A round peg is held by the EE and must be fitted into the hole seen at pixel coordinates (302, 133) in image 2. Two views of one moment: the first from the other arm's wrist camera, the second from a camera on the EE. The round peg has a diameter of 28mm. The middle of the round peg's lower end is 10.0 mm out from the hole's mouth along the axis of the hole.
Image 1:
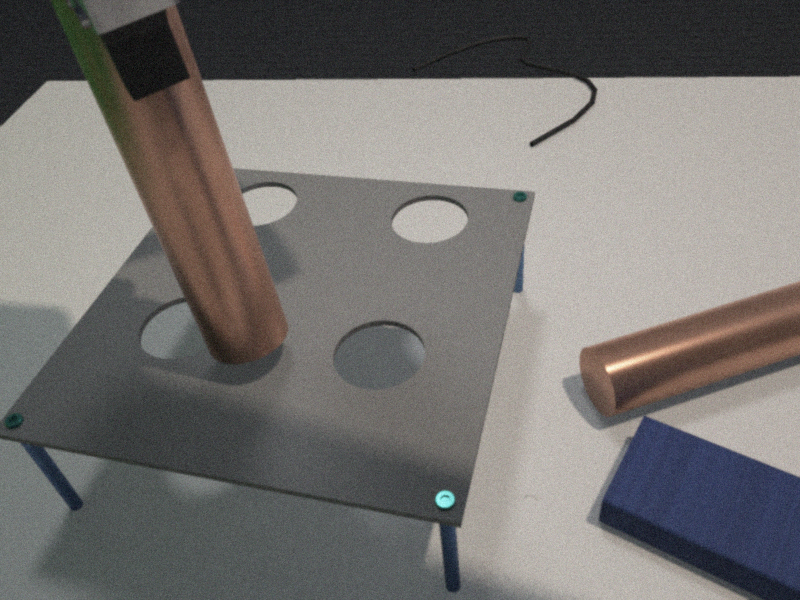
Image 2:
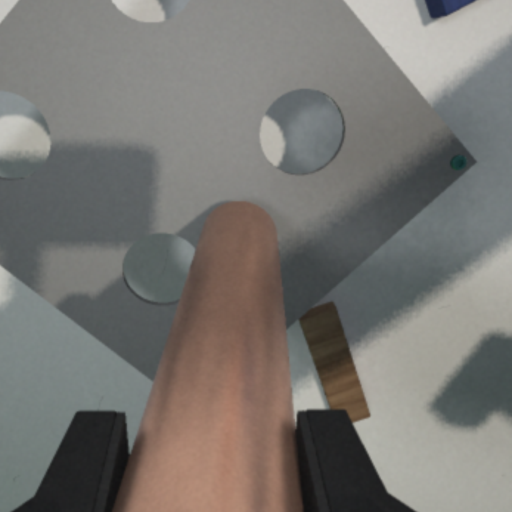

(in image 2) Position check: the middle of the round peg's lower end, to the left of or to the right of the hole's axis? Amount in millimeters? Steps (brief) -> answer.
Tip at (239, 236), hole at (302, 133)
Gap along the axis ≈ 10.0 mm
Pushed straight in, it lands at (236, 227)
Its miss has a component of 62.6 px left
Scale that way ≈ 2.61 px/mm
Offset = 62.6 / 2.61 = 24.0 mm
So: 24.0 mm left
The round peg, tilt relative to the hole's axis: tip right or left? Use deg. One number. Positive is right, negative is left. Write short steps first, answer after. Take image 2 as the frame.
Tip at (239, 236)
50 mm back along its center line: (231, 307)
If it were straight, that would be at (258, 304)
The difference has a component of 26.1 px left
At about 3.7 px/mm, that's 26.1 / 3.7 = 7.1 mm
Its back end leans asin(7.1 / 50) = 8° that way, so its tip points right
So: 8
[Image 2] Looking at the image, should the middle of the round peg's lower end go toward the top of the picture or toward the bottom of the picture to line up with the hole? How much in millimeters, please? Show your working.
Tip at (239, 236), hole at (302, 133)
Gap along the axis ≈ 10.0 mm
Pushed straight in, it lands at (236, 227)
Its miss has a component of 93.5 px toward the bottom of the picture
Scale that way ≈ 2.56 px/mm
Offset = 93.5 / 2.56 = 36.5 mm
So: 36.5 mm up
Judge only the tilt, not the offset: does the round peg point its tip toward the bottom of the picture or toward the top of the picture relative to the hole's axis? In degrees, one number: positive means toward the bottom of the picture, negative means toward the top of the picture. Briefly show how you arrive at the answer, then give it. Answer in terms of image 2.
Tip at (239, 236)
50 mm back along its center line: (231, 307)
If it were straight, that would be at (258, 304)
The difference has a component of 3.6 px toward the bottom of the picture
At about 3.31 px/mm, that's 3.6 / 3.31 = 1.1 mm
Its back end leans asin(1.1 / 50) = 1° that way, so its tip points toward the top of the picture
So: -1
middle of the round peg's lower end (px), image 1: (248, 336)
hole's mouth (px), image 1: (378, 353)
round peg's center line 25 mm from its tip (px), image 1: (224, 277)
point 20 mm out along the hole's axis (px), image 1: (372, 312)
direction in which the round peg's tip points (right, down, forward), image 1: [0.18, 0.78, 0.60]
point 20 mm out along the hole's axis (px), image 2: (316, 142)
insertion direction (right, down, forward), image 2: [-0.05, -0.31, 0.95]
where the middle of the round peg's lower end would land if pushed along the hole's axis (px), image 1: (255, 355)
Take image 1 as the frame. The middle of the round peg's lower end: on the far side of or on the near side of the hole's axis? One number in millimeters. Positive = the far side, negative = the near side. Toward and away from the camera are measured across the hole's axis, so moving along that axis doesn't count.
13.9
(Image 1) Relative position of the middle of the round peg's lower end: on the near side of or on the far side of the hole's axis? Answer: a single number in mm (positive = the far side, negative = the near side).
13.9
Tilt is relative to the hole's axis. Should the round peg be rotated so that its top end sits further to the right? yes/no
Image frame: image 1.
yes
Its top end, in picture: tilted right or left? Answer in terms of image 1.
left
